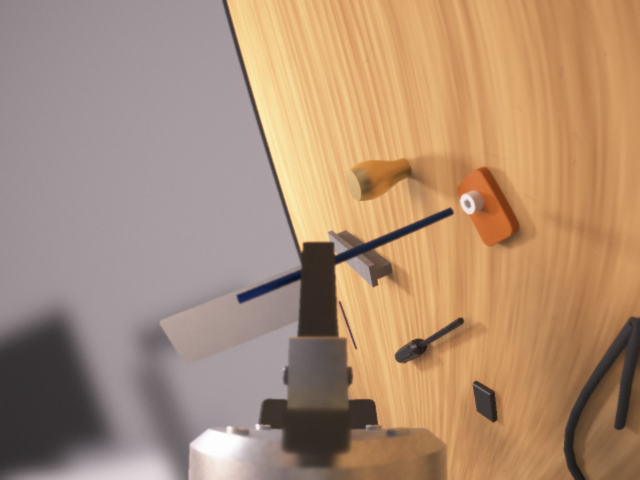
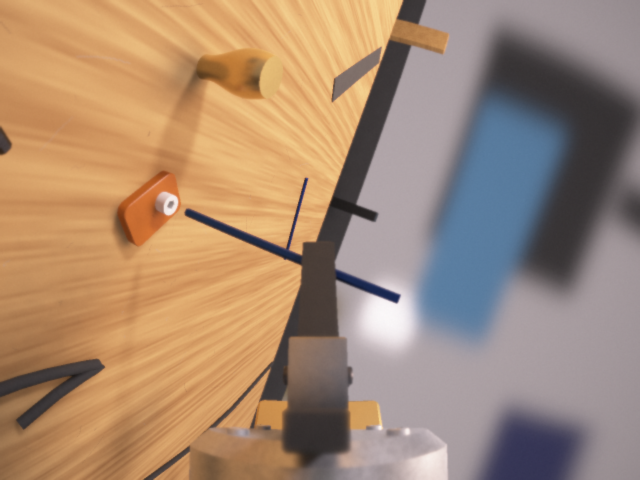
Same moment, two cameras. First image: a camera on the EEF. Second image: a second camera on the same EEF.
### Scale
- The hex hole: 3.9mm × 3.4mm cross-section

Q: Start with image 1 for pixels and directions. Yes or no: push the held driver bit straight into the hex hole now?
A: Yes. It's lined up and straight, so guide it straight in.
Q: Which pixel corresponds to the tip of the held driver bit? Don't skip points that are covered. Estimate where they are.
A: (451, 211)
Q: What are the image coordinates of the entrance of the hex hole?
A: (467, 204)
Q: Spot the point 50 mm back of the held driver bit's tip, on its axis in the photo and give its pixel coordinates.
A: (328, 263)
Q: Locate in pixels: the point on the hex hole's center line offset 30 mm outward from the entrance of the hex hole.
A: (404, 231)
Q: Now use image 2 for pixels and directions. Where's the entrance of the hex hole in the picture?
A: (170, 205)
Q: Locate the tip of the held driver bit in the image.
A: (186, 211)
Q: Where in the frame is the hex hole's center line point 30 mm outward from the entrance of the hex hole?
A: (233, 232)
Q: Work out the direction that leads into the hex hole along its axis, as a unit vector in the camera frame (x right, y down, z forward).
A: [-0.91, -0.36, 0.22]
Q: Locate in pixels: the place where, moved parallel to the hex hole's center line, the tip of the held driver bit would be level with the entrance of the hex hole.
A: (171, 204)
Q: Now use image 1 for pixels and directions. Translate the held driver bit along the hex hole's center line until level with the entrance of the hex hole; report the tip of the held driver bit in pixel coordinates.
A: (467, 204)
